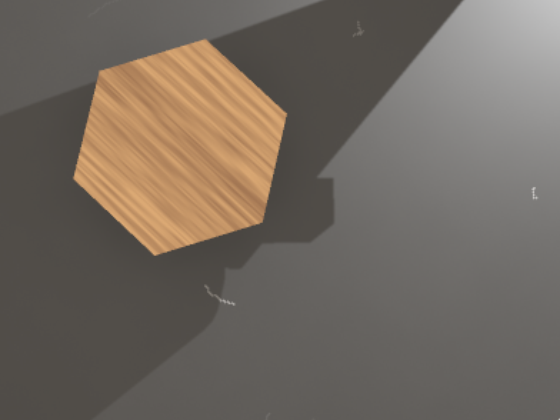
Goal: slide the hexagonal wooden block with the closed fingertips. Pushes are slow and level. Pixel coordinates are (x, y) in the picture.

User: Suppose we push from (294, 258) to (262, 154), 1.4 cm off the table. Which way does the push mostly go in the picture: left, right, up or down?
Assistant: up

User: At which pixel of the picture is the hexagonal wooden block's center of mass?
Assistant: (181, 149)

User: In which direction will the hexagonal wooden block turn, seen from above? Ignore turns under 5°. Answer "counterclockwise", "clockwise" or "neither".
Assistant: counterclockwise
